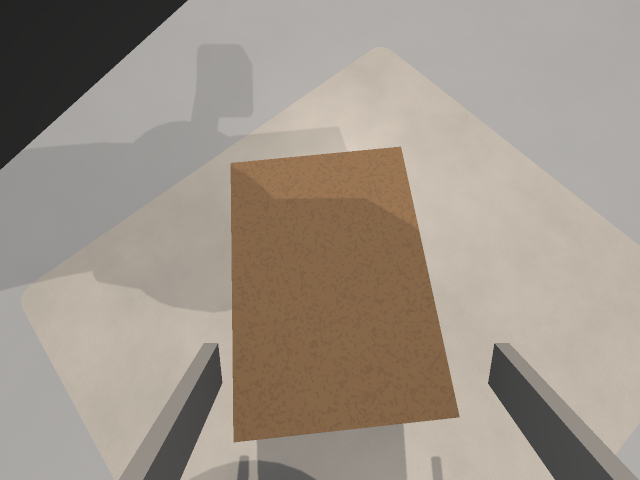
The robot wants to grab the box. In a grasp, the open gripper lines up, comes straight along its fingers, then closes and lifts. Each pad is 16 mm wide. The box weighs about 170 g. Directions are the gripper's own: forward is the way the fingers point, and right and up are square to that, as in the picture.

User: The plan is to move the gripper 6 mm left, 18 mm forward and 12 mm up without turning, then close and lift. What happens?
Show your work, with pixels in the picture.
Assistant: Open fingertips: [218, 306] and [456, 306]
Their height above the table: 77 mm
Way in: clear.
The fingers overlap it by 17 mm from their tips.
Width at the pads: 75 mm
Once gripped, the pads press on it about 5° from head-on.
Weight: about 170 g
Center of mass: [328, 292]
The pads can hold that.
Answer: It's held firmly, and lifts cleanly.

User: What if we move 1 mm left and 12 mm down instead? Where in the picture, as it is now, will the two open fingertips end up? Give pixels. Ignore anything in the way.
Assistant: [220, 389] and [481, 390]

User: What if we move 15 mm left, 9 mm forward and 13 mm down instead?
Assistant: [192, 374] and [433, 375]
